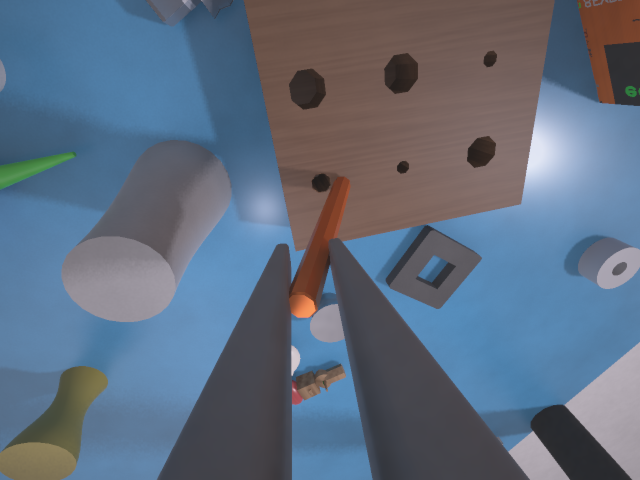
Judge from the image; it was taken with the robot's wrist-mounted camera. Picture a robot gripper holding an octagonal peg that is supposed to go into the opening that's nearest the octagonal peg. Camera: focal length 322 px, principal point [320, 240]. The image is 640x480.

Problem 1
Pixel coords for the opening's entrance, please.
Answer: [321, 183]
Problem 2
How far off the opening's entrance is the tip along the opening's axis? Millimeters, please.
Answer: 2.1 mm
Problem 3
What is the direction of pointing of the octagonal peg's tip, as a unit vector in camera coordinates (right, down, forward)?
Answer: [0.17, -0.47, 0.86]
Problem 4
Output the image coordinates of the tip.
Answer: [342, 184]
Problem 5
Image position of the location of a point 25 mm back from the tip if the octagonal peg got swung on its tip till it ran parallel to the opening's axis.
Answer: [357, 203]
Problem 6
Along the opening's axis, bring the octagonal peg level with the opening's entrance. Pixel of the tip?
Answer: [341, 182]
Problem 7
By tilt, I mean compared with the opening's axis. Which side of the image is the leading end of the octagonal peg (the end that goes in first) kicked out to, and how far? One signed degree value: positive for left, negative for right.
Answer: -19°
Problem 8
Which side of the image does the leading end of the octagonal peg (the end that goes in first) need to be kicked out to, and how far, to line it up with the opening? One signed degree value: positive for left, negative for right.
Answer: 19°
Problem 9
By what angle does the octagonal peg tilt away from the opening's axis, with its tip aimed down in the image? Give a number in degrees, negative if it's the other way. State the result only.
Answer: -2
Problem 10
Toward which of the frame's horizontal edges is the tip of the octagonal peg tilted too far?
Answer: Toward the top edge
